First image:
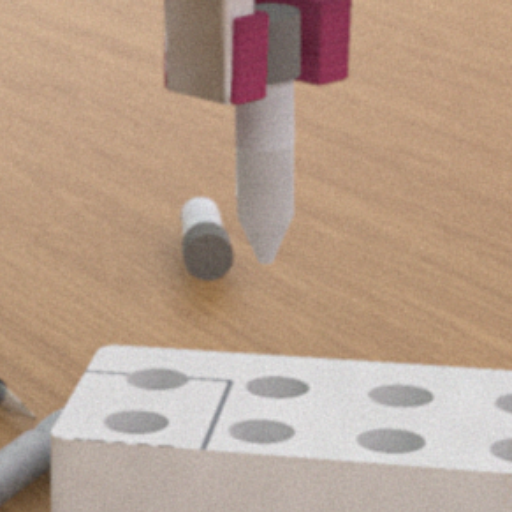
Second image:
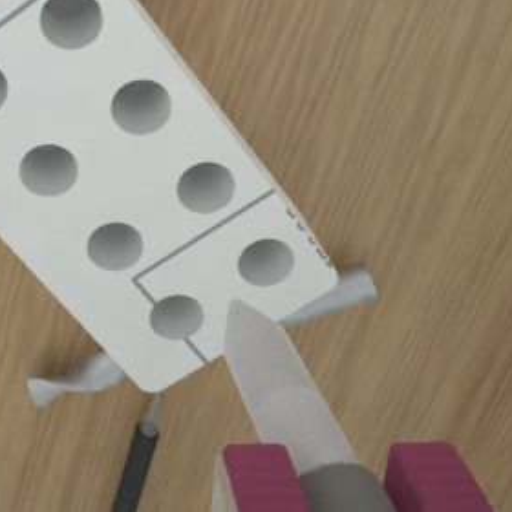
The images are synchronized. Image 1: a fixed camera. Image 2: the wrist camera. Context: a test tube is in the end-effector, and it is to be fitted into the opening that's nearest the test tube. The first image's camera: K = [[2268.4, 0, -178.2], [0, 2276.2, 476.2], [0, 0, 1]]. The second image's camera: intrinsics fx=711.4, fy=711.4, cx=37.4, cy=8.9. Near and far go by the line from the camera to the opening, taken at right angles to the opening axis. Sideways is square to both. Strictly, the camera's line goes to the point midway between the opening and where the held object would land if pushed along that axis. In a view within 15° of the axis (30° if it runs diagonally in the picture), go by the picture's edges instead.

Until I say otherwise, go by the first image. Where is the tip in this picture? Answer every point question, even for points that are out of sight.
(265, 261)
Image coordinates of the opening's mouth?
(261, 431)
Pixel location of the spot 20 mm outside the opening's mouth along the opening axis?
(264, 340)
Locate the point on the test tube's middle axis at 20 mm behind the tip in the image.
(264, 168)
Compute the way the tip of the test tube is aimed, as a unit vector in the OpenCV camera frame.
[0.09, 0.90, 0.43]
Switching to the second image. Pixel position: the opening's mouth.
(206, 188)
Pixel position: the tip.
(235, 304)
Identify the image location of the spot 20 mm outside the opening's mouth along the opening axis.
(228, 240)
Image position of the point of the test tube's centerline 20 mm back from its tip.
(277, 389)
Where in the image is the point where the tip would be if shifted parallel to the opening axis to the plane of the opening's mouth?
(194, 199)
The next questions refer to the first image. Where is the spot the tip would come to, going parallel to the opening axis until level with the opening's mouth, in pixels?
(259, 424)
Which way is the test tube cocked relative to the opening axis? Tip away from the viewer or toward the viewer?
Away
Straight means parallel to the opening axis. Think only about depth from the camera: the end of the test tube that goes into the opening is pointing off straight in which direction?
Away from the camera
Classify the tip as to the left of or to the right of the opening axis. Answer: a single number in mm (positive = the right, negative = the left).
0
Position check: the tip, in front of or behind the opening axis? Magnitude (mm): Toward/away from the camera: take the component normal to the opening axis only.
4 mm behind
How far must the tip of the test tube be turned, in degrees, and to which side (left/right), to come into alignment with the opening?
2 degrees, left
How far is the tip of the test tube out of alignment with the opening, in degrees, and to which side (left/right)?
2 degrees, right
